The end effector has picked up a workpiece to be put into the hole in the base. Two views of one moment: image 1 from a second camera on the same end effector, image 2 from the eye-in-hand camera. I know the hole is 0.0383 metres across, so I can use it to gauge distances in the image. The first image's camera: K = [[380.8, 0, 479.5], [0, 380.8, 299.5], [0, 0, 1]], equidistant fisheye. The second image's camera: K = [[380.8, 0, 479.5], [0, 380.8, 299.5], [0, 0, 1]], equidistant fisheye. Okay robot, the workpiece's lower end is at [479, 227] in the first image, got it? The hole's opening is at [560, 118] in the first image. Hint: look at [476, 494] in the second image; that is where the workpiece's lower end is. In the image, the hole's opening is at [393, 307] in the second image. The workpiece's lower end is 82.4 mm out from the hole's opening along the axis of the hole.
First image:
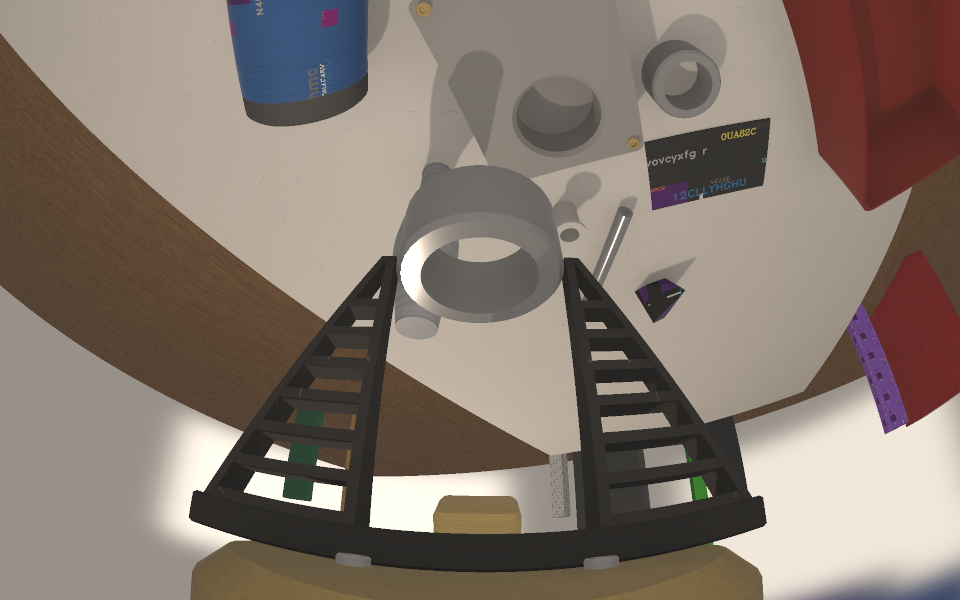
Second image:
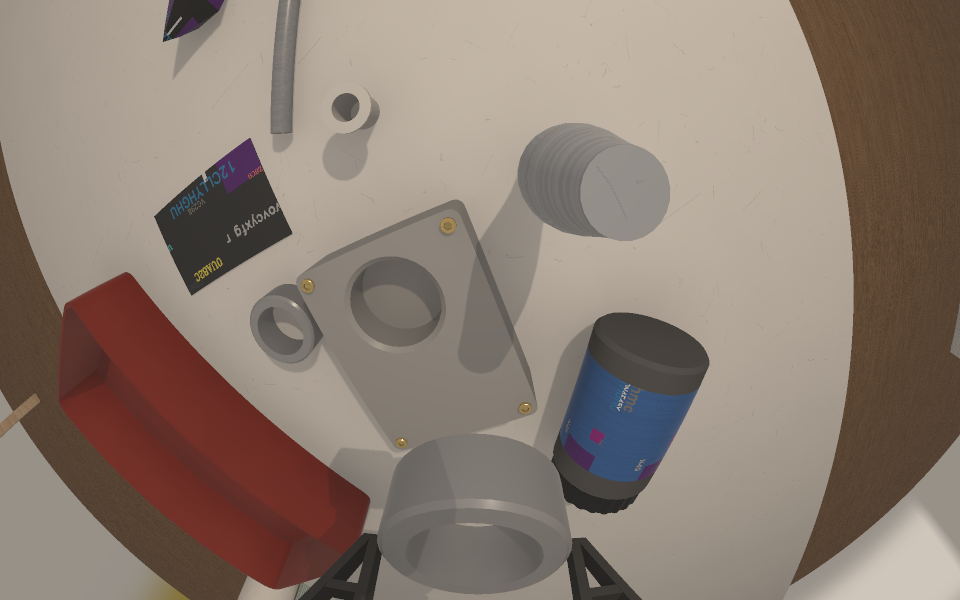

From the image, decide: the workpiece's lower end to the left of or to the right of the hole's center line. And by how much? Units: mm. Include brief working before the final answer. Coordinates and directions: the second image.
Leading end at [476, 494], hole at [393, 307]
Gap along the axis ≈ 82.4 mm
Pushed straight in, it lands at [479, 330]
Its miss has a component of 89.0 px right
Scale that way ≈ 2.5 px/mm
Offset = 89.0 / 2.5 = 35.6 mm
Answer: right, 35.6 mm
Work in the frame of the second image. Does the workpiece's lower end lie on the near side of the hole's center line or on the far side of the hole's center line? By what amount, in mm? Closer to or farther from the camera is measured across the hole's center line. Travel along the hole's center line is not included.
far side, 0.1 mm
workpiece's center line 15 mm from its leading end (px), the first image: [480, 272]
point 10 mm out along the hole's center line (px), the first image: [564, 128]
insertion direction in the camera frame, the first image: [0.01, -0.81, 0.59]
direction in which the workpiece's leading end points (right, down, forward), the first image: [0.00, -0.81, 0.59]
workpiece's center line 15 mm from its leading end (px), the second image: [474, 550]
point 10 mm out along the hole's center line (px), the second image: [388, 317]
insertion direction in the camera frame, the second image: [0.01, -0.37, 0.93]
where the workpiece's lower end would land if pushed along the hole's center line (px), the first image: [481, 95]
